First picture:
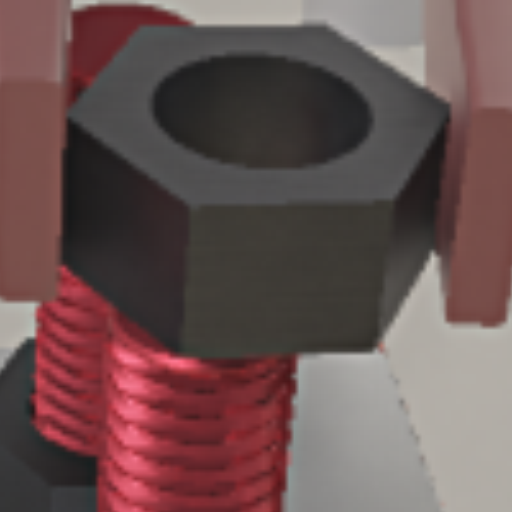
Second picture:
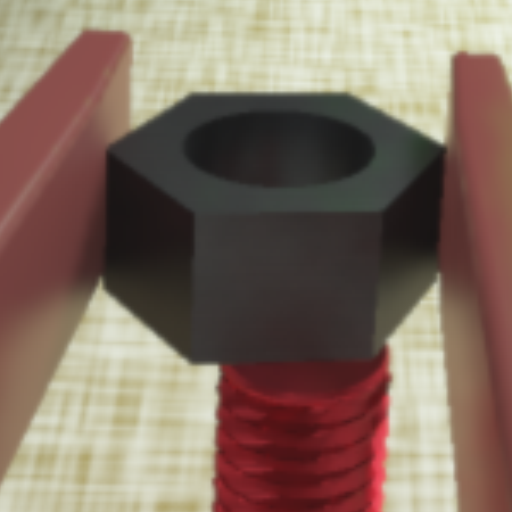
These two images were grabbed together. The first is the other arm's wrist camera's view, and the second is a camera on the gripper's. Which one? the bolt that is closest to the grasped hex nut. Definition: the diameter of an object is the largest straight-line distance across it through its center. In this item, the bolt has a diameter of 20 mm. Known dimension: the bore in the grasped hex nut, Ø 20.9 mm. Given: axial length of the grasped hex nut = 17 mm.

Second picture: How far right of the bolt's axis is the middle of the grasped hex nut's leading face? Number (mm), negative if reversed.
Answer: -4.0
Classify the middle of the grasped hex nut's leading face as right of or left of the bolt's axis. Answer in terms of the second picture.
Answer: left
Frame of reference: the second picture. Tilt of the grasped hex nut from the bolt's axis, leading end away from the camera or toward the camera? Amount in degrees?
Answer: toward, 1.2 degrees
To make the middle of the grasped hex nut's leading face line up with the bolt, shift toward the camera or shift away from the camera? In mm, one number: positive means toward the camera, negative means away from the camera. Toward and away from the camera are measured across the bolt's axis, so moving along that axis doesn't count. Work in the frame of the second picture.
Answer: +1.4
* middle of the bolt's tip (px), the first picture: (204, 310)
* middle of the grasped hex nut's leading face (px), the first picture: (249, 261)
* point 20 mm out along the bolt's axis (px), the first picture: (216, 134)
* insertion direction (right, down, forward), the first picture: [-0.09, 0.78, 0.62]
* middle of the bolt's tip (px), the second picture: (306, 348)
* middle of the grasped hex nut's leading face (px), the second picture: (273, 287)
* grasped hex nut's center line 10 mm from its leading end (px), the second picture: (277, 205)
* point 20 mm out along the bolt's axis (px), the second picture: (314, 186)
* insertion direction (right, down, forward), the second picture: [-0.08, 0.96, 0.28]
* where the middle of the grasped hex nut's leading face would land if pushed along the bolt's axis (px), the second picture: (270, 341)
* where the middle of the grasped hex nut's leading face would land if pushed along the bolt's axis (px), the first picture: (245, 319)
